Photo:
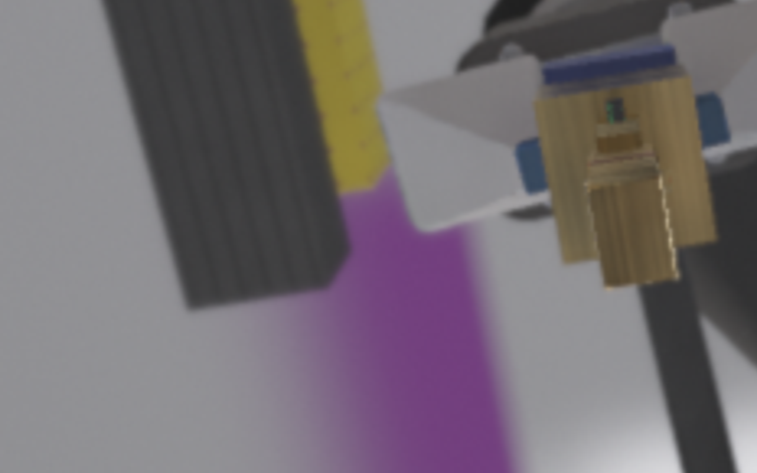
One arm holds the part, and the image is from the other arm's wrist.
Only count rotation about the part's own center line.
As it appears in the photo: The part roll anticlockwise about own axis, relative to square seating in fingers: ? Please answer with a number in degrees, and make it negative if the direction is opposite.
-6

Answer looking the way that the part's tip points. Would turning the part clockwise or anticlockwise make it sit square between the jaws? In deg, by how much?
clockwise, 6°

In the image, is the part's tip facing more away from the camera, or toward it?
toward

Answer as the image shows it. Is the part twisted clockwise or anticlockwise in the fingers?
clockwise
